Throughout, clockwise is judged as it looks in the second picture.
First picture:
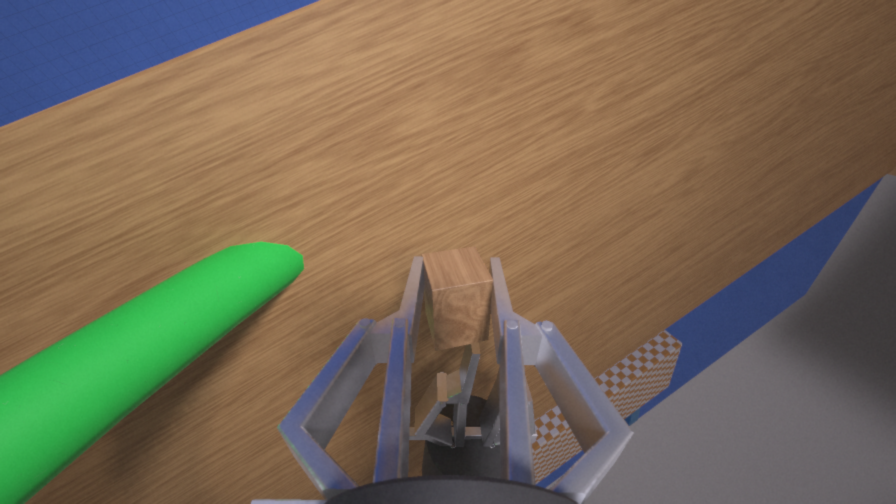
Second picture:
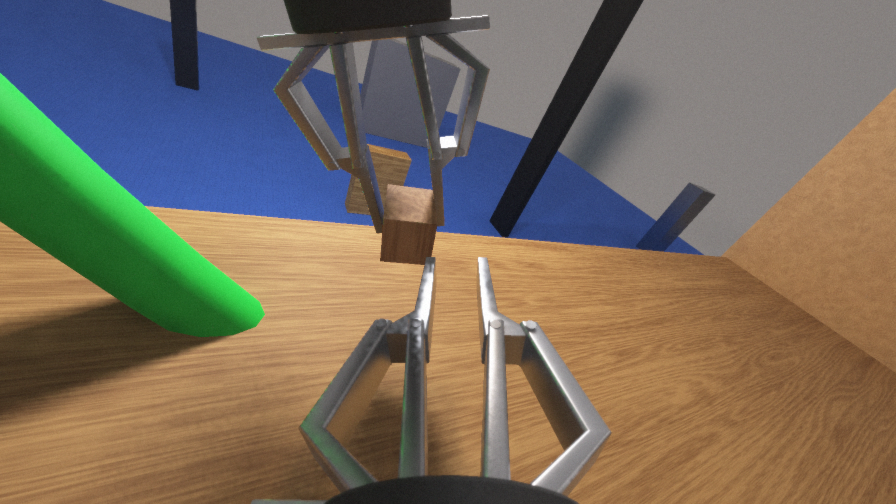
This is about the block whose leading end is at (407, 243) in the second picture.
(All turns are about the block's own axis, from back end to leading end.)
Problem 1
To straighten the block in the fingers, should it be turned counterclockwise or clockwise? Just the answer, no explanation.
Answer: counterclockwise
